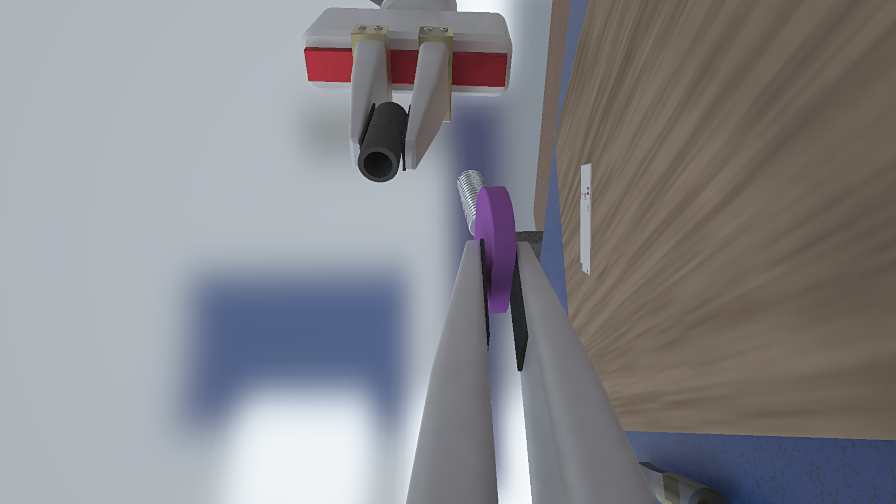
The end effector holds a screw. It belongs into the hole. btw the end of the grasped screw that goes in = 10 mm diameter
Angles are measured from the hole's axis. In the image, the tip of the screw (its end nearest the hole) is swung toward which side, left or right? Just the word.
left
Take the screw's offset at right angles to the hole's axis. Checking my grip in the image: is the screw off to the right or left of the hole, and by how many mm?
Right, 33.6 mm
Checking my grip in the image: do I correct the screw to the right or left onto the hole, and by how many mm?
Left, 33.6 mm
